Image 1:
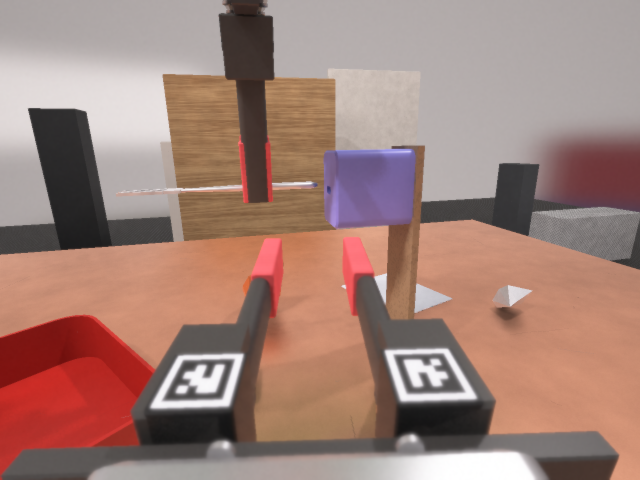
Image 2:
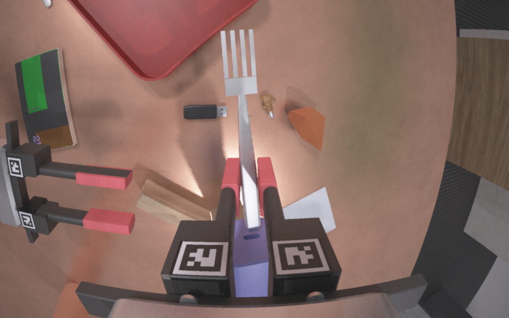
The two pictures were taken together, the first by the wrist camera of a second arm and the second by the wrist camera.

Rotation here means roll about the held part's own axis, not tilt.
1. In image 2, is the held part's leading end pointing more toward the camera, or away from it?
Away
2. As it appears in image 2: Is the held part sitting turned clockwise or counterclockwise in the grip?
Counterclockwise
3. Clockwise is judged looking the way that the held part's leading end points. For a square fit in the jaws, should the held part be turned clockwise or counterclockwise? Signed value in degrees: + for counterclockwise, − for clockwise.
-13
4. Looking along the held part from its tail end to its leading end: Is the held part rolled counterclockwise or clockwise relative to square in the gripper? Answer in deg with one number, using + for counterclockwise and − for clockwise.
+13
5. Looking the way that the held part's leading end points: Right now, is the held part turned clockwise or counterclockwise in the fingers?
Counterclockwise
